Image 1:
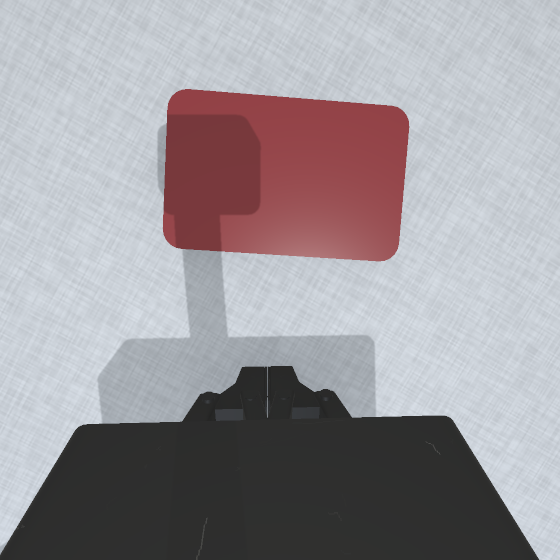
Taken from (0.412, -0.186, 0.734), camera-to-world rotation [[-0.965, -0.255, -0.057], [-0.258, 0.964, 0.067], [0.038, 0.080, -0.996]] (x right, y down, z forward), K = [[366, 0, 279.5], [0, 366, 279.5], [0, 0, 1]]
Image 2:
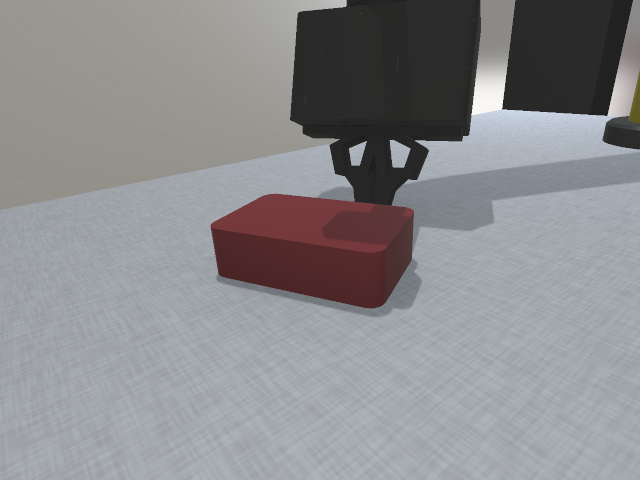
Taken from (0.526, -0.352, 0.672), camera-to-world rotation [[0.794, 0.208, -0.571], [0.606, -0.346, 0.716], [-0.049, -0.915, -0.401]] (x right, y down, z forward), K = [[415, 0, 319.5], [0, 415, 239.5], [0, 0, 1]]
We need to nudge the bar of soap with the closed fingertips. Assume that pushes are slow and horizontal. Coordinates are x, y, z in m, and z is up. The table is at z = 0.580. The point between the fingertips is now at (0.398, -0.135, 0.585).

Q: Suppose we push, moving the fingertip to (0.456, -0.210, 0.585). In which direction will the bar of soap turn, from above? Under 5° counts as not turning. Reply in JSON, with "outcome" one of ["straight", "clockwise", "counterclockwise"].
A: {"outcome": "clockwise"}

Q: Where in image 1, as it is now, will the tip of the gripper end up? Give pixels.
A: (172, 163)

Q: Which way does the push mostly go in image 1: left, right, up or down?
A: up

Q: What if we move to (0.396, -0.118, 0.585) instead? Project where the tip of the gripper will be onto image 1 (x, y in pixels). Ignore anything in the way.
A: (261, 417)

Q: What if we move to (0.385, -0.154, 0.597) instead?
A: (312, 350)
